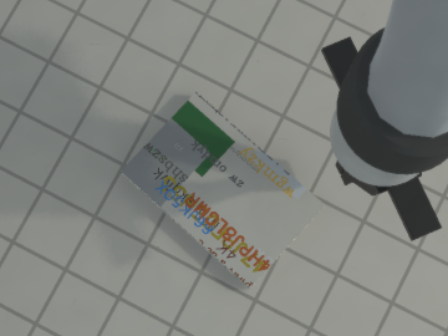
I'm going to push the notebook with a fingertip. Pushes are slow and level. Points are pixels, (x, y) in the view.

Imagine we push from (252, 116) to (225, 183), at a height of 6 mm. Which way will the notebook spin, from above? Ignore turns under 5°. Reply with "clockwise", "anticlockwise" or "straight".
straight
